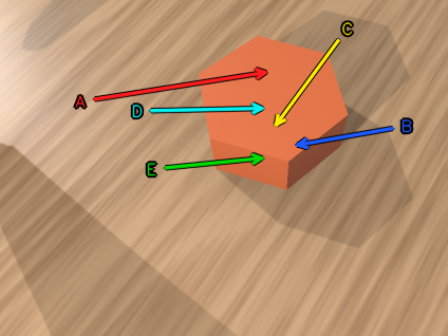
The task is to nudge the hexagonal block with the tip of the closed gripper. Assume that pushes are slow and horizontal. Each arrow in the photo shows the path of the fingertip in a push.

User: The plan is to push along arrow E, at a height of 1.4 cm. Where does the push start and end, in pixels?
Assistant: From [166, 167] to [261, 158]

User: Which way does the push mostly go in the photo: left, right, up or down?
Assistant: right

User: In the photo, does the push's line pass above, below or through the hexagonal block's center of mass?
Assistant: Below it

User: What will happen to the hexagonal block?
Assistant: It slides, and turns counterclockwise by about 30° (seen from above).
